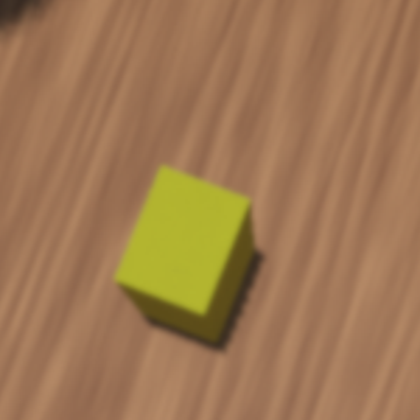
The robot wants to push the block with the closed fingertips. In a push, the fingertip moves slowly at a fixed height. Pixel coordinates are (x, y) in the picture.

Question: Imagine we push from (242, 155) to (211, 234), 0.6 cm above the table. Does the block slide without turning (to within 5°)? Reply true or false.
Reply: true
